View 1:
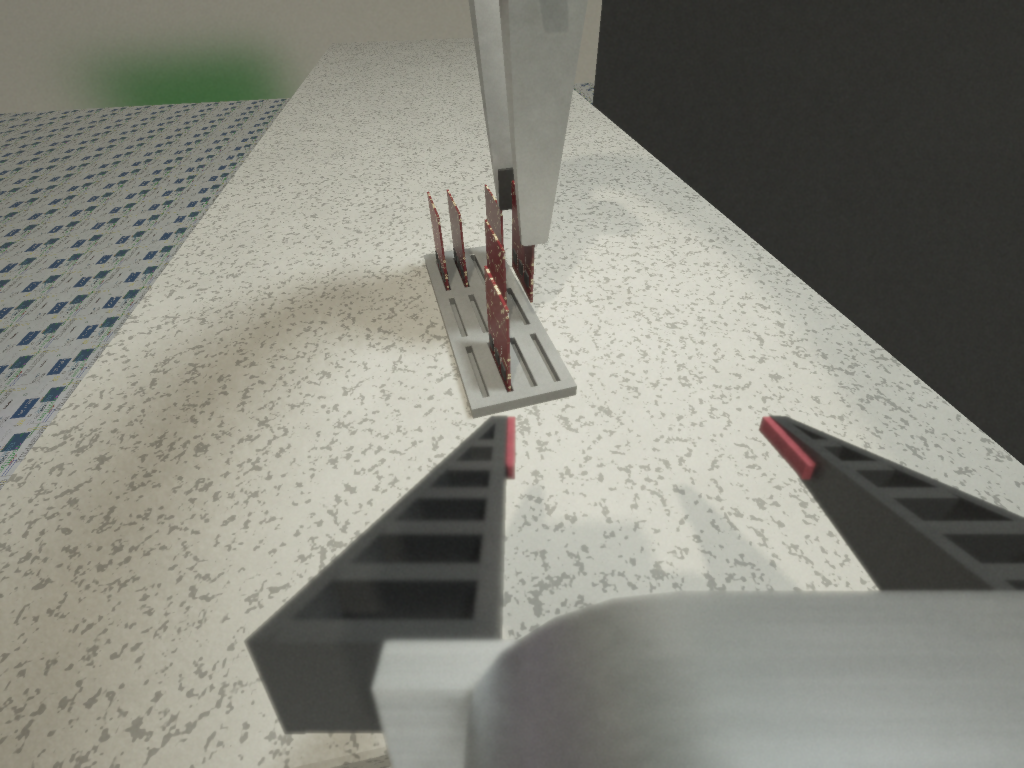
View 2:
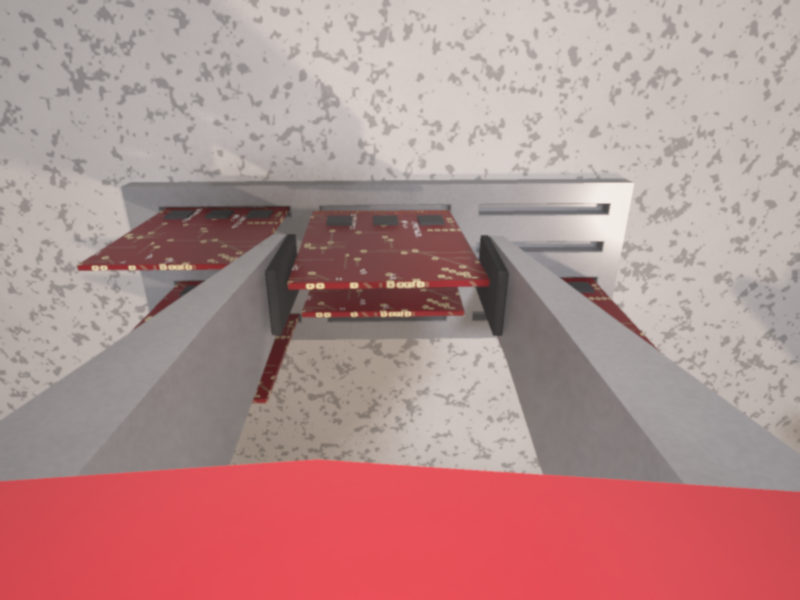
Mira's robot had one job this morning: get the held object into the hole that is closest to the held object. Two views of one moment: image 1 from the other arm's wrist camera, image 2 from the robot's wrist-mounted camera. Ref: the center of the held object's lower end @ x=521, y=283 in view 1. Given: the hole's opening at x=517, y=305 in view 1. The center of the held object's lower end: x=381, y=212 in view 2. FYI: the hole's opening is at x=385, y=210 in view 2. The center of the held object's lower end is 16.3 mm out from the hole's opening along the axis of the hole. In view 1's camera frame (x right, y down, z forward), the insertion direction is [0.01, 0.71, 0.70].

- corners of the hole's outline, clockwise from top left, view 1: x=505, y=288, x=510, y=287, x=530, y=323, x=524, y=324
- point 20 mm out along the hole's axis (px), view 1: x=516, y=280
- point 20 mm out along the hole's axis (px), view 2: x=384, y=226
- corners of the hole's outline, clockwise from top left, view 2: x=319, y=206, x=450, y=205, x=450, y=215, x=320, y=216
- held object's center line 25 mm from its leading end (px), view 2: x=384, y=235
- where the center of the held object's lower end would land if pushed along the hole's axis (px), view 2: x=382, y=200
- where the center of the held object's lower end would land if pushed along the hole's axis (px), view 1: x=521, y=303
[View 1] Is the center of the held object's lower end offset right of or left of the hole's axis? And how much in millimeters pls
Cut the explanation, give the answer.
right, 3.4 mm
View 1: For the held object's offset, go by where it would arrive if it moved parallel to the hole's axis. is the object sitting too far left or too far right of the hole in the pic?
too far right
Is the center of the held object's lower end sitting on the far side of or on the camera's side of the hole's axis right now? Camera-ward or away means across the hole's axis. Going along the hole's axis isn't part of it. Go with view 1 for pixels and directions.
far side
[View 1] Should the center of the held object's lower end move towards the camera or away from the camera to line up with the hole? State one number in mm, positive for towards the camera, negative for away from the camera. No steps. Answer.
+1.9
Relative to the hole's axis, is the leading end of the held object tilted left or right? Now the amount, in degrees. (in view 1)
left, 1°
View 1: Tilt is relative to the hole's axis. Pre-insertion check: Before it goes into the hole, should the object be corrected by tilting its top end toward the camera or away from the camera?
Its top end should be tilted 3° away from the camera.
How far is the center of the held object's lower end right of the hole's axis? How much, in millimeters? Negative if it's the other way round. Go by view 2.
-0.9
